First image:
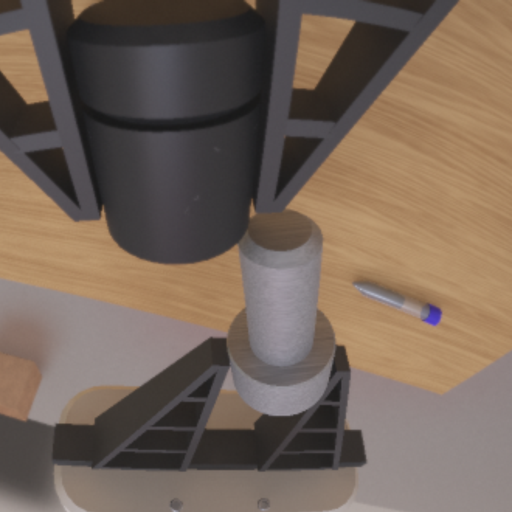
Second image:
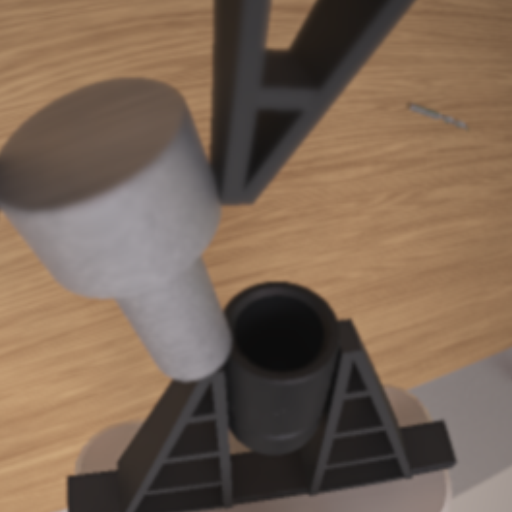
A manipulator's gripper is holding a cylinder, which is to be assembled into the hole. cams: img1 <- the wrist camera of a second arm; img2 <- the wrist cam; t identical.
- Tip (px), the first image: [279, 228]
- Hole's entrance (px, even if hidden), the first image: [177, 215]
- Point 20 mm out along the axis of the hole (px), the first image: [181, 290]
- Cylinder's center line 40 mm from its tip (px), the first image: [281, 352]
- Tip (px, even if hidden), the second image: [194, 349]
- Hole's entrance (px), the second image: [279, 327]
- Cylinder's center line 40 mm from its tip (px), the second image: [113, 192]
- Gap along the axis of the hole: 1 mm
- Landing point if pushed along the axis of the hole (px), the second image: [194, 353]
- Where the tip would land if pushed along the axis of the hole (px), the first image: [280, 223]
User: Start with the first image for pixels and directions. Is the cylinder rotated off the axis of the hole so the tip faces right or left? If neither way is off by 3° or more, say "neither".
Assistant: Left
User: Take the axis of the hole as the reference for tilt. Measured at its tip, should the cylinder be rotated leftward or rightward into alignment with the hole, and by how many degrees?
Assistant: Rightward, 9°
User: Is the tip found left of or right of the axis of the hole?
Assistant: Right
